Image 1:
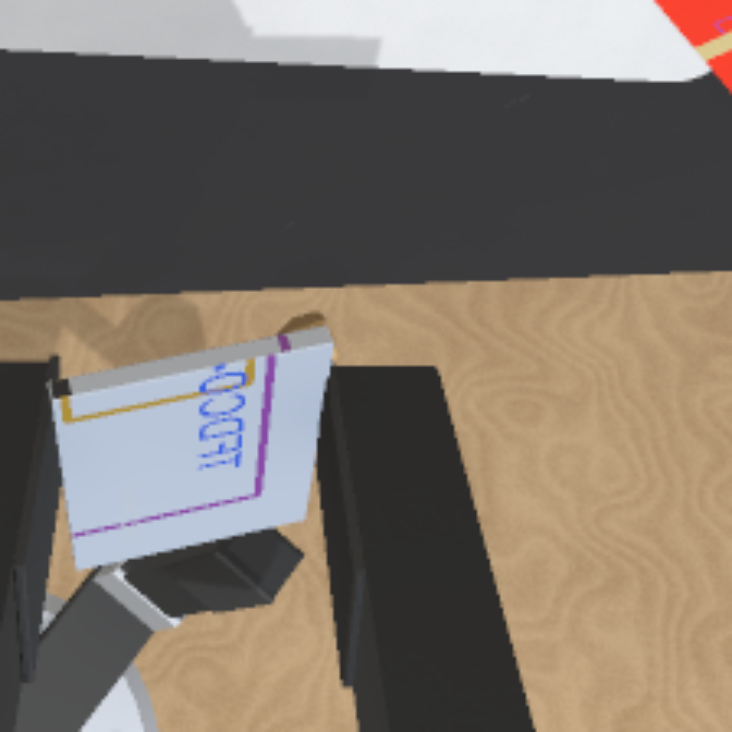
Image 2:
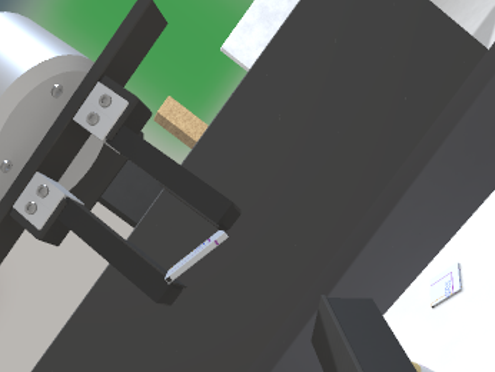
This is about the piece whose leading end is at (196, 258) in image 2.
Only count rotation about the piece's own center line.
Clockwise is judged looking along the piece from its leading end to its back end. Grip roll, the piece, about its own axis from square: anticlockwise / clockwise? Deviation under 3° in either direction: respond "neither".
clockwise
